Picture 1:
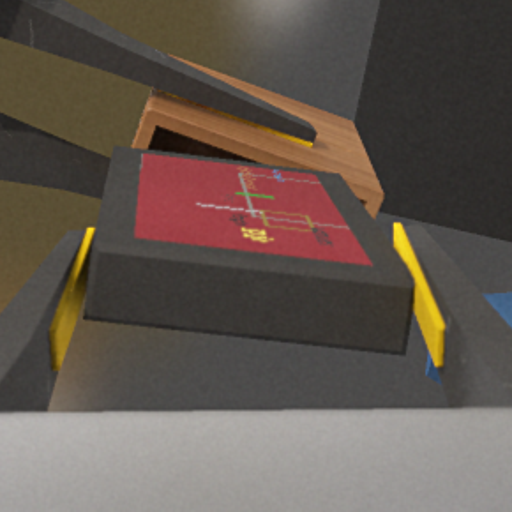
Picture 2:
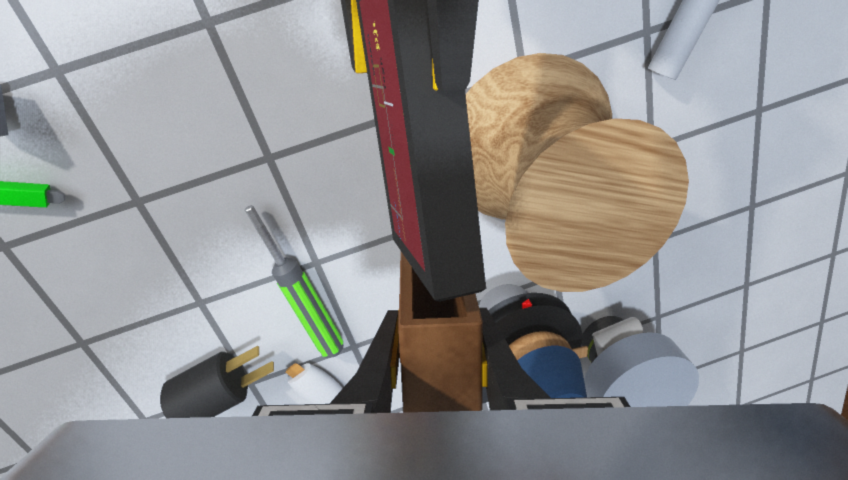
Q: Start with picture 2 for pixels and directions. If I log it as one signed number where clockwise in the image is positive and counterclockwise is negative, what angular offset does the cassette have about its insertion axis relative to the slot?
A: -12°

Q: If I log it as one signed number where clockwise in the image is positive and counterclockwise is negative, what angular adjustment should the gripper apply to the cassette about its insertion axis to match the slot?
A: 12°

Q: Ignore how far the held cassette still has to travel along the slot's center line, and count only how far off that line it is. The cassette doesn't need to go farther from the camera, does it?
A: Yes, it does.

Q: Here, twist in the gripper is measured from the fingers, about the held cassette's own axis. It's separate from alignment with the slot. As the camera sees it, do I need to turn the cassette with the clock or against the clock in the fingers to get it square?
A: against

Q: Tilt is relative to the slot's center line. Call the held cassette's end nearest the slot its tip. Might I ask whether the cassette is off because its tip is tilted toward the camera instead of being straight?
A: Yes

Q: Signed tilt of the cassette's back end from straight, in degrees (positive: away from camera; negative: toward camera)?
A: +2°

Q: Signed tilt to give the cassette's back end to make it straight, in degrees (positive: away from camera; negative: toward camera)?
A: -2°

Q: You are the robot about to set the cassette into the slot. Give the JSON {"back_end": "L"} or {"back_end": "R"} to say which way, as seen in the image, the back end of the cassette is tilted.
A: {"back_end": "L"}

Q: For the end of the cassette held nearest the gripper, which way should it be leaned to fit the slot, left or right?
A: right
